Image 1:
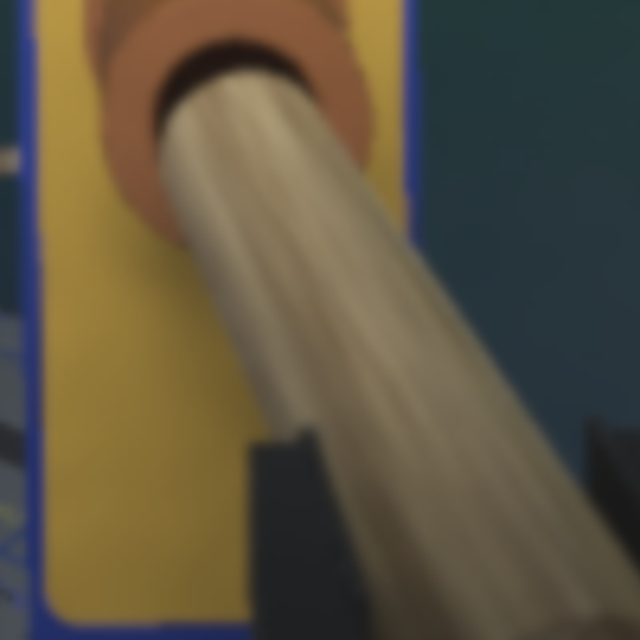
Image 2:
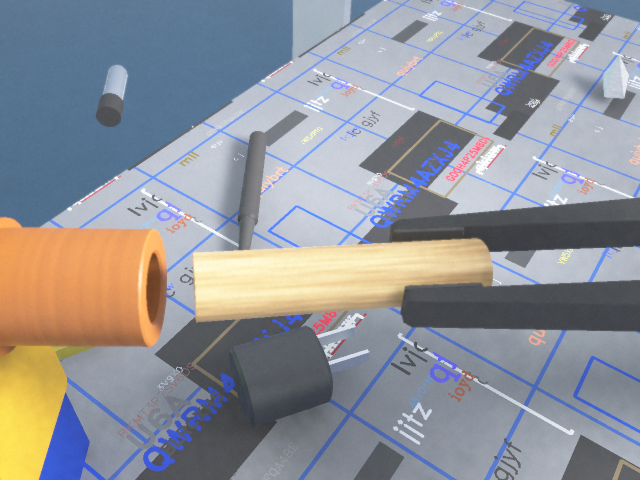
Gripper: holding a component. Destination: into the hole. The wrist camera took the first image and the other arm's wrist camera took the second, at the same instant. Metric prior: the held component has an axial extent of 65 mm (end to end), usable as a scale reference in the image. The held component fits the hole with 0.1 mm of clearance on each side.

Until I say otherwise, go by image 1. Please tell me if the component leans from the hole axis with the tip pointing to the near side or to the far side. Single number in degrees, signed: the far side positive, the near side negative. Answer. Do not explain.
-7

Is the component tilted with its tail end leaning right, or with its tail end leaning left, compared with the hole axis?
Right

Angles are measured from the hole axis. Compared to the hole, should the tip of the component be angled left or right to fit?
Right.
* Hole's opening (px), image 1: (236, 124)
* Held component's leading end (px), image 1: (244, 156)
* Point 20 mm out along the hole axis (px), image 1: (254, 212)
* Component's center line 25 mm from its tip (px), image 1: (331, 313)
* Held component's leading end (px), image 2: (194, 287)
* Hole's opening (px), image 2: (155, 287)
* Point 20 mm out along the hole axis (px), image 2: (250, 288)
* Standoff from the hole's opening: 8 mm
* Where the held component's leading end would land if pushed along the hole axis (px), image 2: (155, 287)
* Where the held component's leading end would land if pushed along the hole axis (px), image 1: (237, 123)
